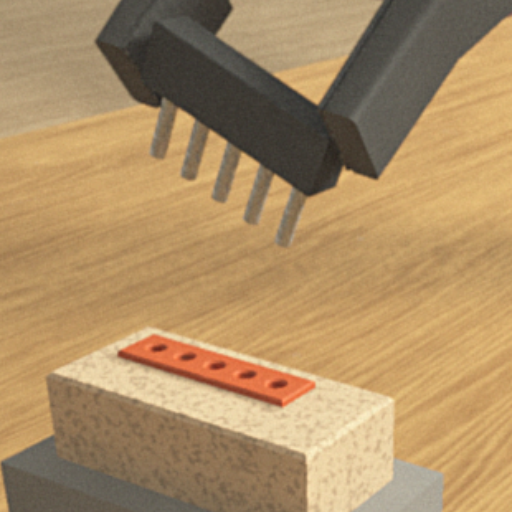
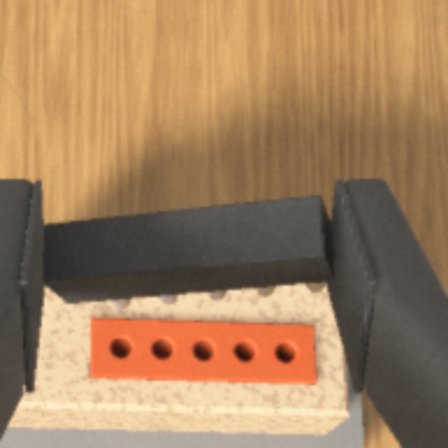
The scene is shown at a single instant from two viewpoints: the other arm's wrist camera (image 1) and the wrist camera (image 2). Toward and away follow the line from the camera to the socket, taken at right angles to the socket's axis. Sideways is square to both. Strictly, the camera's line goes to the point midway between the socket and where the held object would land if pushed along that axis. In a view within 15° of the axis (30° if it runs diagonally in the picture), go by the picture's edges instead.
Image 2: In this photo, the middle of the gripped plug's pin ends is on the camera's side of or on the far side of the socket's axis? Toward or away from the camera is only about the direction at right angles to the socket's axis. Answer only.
Camera's side
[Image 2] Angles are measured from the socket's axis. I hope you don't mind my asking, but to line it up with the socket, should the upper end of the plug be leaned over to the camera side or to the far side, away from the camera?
Far side
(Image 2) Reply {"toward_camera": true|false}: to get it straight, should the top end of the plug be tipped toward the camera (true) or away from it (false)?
{"toward_camera": false}
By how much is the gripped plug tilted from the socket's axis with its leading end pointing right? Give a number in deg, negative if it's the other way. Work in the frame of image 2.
+18
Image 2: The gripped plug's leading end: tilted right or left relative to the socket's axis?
Right
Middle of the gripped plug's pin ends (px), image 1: [219, 198]
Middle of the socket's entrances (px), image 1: [214, 365]
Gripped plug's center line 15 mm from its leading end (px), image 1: [239, 131]
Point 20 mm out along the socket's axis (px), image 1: [208, 276]
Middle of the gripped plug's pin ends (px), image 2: [217, 291]
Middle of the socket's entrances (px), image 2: [204, 349]
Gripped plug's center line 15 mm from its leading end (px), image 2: [195, 263]
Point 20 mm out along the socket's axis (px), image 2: [222, 320]
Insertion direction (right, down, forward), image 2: [-0.09, 0.34, 0.94]
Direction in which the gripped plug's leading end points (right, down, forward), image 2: [0.28, 0.31, 0.91]
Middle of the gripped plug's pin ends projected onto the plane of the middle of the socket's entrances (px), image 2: [185, 350]
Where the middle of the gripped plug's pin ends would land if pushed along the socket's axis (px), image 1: [229, 369]
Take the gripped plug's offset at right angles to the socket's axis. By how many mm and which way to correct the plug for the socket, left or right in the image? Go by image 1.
3.0 mm left
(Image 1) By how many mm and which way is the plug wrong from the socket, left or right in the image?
3.0 mm right
